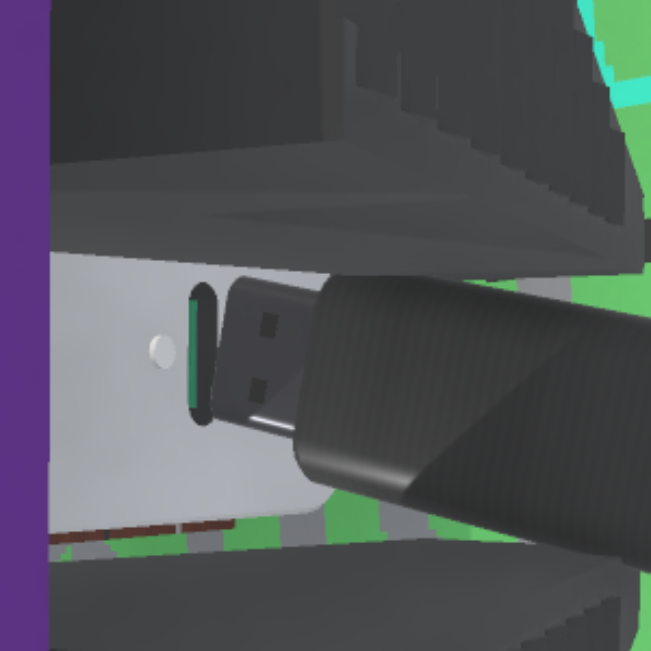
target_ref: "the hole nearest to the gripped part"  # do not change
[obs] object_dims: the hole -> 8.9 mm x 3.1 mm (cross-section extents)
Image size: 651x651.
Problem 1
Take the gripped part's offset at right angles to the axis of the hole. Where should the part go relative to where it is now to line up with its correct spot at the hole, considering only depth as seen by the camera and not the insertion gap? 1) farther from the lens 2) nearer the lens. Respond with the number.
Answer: 1
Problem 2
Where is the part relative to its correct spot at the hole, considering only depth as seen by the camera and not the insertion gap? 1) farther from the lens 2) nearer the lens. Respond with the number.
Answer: 2
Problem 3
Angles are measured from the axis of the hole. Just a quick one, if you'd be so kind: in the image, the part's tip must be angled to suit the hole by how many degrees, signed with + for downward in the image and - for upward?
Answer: +11°
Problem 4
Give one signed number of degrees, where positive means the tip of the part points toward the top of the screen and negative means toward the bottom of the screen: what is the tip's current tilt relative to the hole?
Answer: 11
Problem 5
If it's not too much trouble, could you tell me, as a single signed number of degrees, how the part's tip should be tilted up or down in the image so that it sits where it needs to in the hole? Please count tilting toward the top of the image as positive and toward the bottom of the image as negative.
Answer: -11°
